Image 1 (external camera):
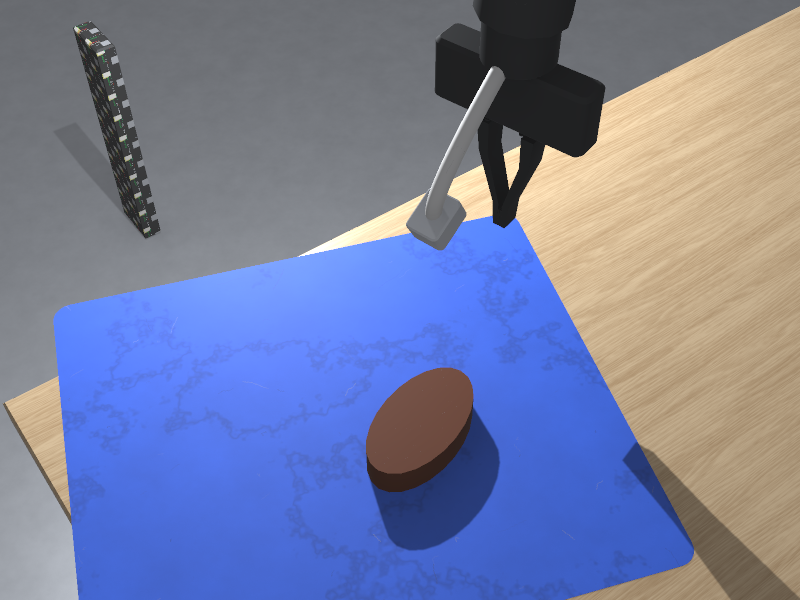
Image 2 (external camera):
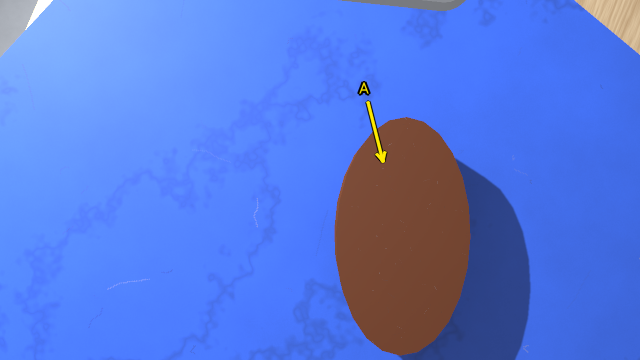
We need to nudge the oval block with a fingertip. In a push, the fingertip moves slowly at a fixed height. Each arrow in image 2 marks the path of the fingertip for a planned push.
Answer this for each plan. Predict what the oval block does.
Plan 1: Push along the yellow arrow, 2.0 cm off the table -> It slides along with almost no turn.
